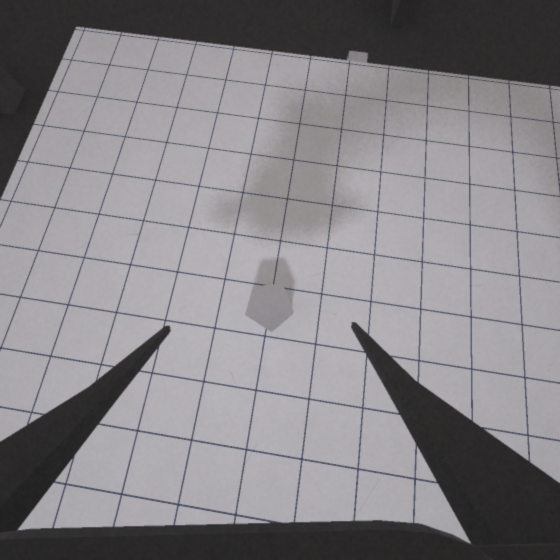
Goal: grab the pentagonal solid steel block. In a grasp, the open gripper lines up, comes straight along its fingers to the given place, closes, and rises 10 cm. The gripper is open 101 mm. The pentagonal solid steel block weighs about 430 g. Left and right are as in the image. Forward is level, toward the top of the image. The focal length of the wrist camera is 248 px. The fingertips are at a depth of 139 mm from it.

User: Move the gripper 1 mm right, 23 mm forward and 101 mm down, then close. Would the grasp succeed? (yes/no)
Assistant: yes

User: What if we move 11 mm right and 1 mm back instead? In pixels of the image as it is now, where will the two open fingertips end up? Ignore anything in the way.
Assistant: (189, 330) and (370, 327)

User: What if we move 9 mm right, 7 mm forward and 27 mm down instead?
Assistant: (201, 319) and (351, 316)

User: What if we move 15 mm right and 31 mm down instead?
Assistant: (212, 329) and (360, 326)

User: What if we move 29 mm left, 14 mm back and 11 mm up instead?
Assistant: (99, 355) and (301, 351)
